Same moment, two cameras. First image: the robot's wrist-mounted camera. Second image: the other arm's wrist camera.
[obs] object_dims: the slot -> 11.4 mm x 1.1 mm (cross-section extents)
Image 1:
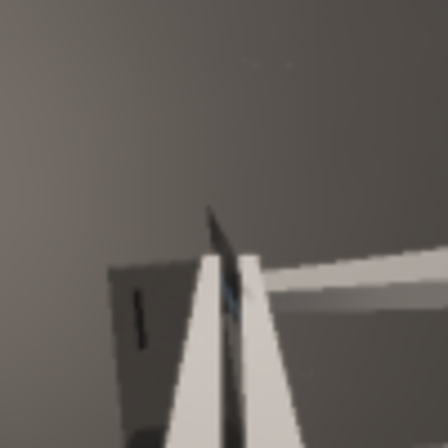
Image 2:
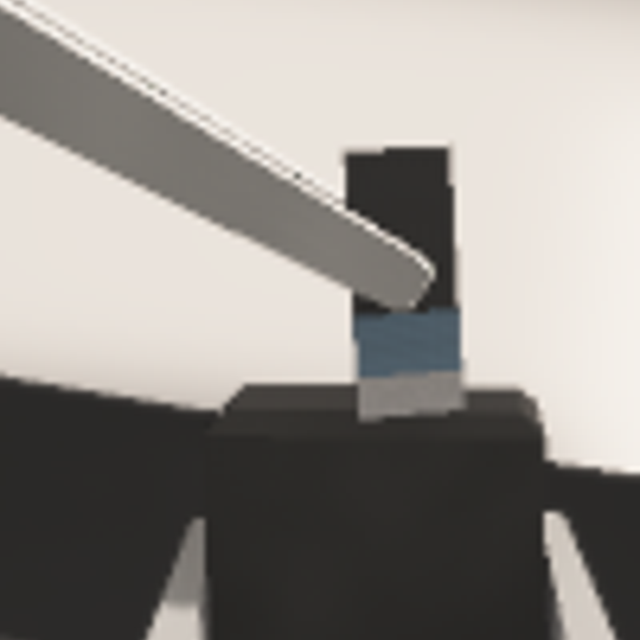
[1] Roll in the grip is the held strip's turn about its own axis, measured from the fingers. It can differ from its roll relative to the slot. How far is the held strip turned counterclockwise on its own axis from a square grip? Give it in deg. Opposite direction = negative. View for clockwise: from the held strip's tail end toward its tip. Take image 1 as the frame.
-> +24
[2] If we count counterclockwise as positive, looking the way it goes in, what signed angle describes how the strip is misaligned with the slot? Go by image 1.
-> 17°
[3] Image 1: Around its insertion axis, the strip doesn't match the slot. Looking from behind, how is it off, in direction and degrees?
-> Counter-clockwise by 17°
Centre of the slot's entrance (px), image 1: (139, 319)
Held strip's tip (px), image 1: (232, 314)
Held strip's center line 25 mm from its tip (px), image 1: (223, 238)
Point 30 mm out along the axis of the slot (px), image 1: (126, 216)
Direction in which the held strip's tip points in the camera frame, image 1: [0.03, 0.63, 0.77]
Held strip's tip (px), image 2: (411, 414)
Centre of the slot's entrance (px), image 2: (426, 389)
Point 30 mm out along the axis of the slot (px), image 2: (425, 110)
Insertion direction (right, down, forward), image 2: [0.00, 1.00, 0.07]
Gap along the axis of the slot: 0 mm
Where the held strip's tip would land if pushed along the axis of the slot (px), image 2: (411, 417)
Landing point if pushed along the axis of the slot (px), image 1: (232, 315)
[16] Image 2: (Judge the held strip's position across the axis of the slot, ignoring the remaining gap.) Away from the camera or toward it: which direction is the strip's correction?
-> Away from the camera.
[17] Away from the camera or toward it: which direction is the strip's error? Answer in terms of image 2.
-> Toward the camera.
